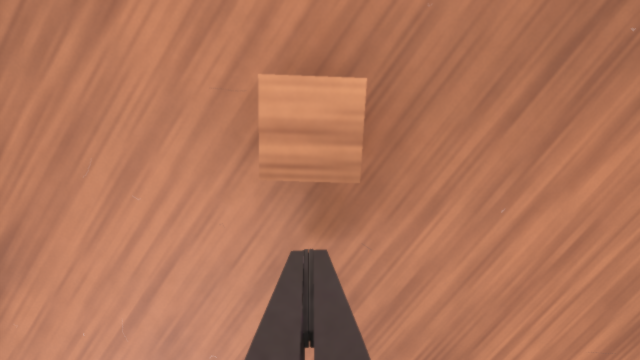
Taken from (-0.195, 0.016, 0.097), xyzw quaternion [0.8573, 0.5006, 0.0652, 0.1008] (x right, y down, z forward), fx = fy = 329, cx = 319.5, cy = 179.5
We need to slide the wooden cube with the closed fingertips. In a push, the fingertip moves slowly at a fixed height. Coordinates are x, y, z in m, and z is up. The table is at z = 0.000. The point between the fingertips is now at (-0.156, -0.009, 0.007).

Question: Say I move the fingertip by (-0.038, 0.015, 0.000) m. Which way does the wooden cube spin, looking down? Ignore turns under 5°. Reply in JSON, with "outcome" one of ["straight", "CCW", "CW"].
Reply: {"outcome": "CW"}

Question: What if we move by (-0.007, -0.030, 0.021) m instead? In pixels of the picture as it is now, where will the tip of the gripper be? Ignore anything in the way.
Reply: (187, 330)
